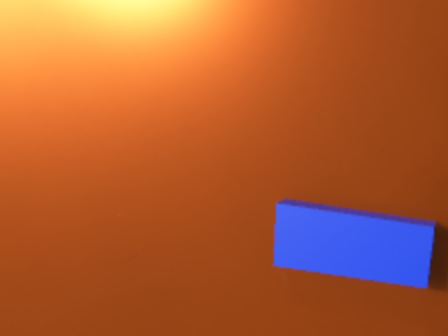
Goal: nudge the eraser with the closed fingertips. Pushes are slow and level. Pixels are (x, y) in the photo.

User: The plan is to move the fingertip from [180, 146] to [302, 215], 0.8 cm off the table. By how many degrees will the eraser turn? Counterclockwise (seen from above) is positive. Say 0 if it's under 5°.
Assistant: 0
